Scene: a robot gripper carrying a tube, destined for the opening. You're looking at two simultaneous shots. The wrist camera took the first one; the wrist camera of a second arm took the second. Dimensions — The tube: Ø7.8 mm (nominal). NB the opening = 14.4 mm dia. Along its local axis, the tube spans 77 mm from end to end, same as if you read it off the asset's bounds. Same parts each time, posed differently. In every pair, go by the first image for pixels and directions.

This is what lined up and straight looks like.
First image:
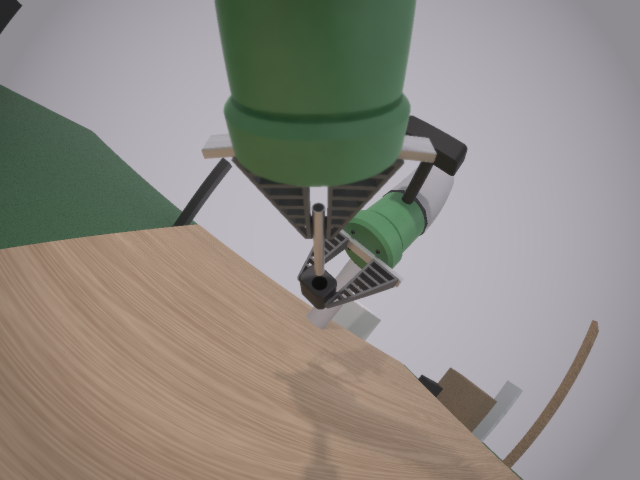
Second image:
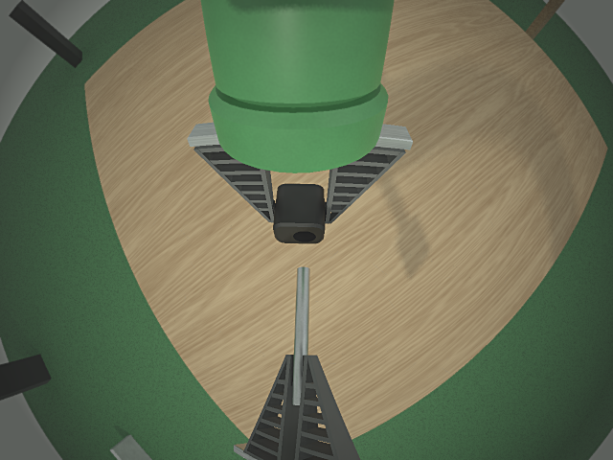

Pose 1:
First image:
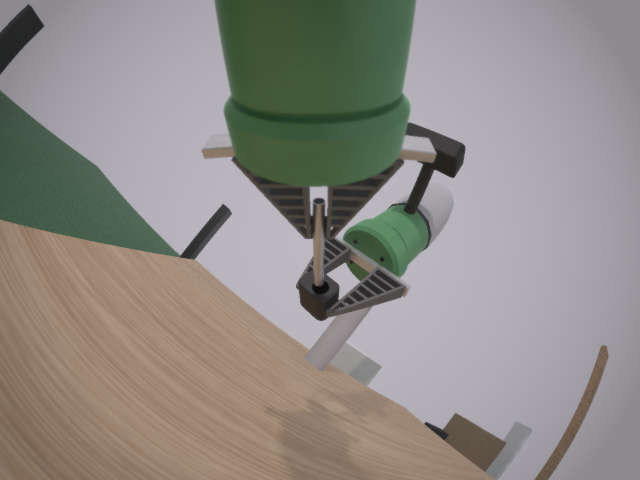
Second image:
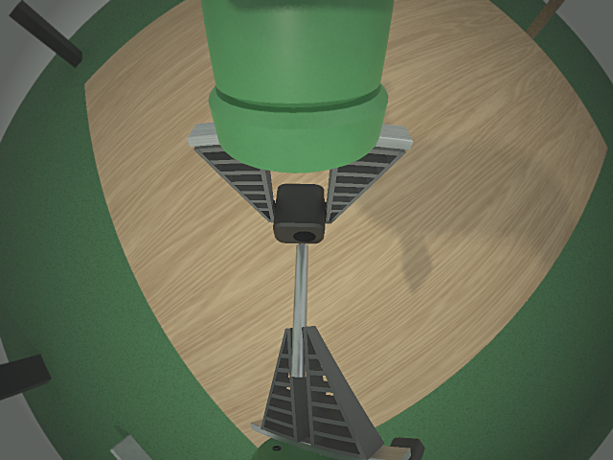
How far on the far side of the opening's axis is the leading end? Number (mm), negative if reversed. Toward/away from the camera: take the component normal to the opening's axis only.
+0.2

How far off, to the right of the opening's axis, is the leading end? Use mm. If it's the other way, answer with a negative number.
-1.5

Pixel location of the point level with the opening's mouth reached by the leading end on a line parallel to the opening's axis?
(318, 286)

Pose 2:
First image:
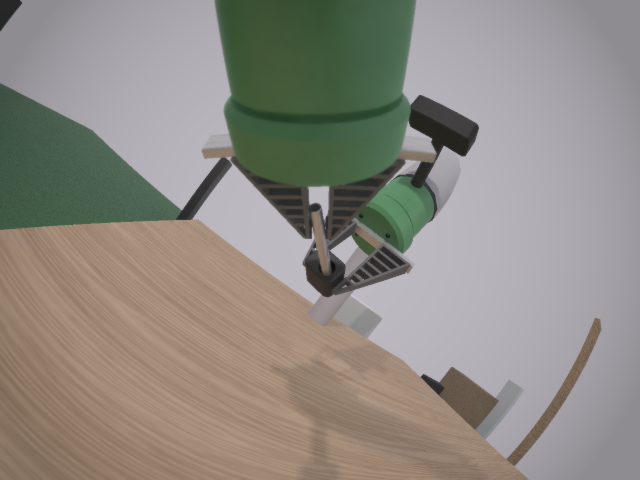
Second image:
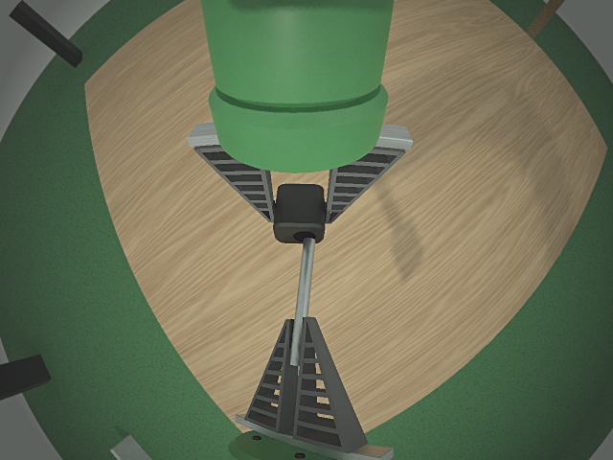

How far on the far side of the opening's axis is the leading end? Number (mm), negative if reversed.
-4.7

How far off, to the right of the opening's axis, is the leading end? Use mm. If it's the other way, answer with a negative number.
-0.1

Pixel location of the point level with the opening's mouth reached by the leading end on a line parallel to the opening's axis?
(326, 272)
